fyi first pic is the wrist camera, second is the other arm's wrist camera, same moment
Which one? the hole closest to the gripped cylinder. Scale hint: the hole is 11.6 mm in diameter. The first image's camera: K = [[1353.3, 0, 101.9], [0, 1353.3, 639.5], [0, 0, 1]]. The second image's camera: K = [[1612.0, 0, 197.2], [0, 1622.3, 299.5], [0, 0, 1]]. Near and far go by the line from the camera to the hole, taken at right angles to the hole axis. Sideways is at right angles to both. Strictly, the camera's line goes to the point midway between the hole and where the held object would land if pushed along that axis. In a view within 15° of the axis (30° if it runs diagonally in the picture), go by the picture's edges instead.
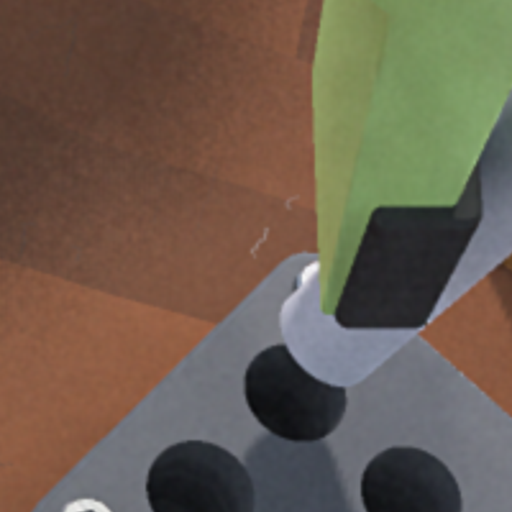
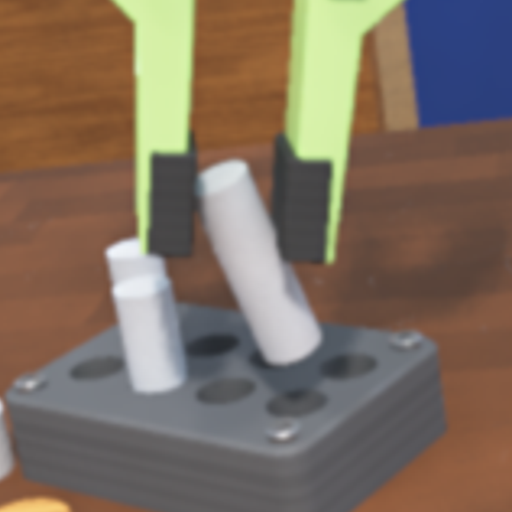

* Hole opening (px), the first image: (295, 392)
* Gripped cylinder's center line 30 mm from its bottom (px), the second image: (228, 204)
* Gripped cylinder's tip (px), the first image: (326, 338)

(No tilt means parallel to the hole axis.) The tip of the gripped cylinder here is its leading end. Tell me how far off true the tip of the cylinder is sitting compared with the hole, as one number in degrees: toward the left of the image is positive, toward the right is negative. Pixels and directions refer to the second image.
-14°

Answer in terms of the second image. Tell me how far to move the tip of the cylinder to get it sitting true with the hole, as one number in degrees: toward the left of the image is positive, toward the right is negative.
14°
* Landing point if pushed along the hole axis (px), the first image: (287, 390)
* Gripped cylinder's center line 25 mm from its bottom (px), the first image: (500, 177)

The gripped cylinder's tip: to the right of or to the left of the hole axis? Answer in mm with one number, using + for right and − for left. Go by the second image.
+1.0

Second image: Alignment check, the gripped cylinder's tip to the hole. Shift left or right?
Left
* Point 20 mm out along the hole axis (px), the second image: (280, 301)
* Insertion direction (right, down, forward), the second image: [0.17, 0.92, 0.35]
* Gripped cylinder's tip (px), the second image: (292, 345)
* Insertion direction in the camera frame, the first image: [-0.22, 0.29, 0.93]
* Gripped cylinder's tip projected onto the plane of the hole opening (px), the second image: (302, 402)

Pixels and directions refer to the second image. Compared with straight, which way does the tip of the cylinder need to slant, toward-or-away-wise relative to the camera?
Toward the camera

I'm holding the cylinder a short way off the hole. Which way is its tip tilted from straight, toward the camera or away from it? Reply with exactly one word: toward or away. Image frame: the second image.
away
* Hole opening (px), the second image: (296, 403)
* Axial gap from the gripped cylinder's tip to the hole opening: 11.3 mm

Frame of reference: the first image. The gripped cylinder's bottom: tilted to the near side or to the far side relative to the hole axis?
Near side

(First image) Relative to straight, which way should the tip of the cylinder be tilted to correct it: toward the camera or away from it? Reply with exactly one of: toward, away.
away

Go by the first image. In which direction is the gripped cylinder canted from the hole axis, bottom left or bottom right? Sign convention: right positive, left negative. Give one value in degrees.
-8

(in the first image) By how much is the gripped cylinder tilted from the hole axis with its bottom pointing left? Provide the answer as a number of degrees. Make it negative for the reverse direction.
+8
